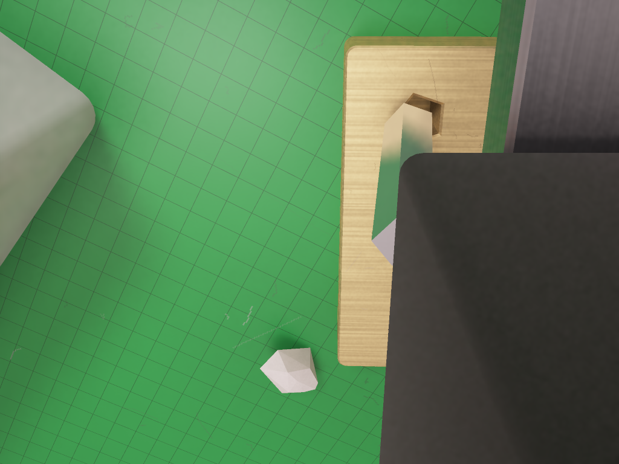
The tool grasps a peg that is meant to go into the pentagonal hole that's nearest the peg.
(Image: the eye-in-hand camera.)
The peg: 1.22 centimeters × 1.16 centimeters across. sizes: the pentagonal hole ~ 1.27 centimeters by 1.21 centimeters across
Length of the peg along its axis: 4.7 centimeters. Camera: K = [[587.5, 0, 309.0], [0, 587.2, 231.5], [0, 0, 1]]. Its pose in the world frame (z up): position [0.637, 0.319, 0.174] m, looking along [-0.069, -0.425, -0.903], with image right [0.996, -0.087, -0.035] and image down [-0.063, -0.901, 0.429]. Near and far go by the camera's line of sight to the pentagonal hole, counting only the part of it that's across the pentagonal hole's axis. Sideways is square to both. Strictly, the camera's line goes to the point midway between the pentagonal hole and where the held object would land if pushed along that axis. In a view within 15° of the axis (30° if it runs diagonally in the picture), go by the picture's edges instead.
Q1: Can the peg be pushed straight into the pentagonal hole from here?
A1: Not yet. Tilt the peg's back end 13° right and 9° closer to the camera, pivoting on its tip. Shift the peg 2.9 mm right and 2.1 mm farther from the camera. Then slide it straight in.
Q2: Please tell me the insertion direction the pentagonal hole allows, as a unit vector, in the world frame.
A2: [0.00, 0.00, -1.00]
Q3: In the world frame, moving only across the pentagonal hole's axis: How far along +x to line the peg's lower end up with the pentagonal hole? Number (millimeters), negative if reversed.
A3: 3.5
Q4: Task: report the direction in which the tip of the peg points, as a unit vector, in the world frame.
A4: [0.14, 0.23, -0.96]
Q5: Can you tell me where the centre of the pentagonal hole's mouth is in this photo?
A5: (419,119)
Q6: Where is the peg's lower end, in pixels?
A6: (409,124)
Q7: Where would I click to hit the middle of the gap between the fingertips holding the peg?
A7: (411,217)
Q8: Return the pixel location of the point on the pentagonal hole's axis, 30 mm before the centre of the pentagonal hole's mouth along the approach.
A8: (438,154)
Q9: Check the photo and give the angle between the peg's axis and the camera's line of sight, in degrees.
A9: 29
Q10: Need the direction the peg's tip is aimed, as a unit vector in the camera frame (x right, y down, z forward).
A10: [0.15, -0.63, 0.76]
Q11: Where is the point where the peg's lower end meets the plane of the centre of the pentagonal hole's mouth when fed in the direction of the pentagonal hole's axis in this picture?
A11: (406,117)
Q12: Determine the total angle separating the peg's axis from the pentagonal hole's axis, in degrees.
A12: 16
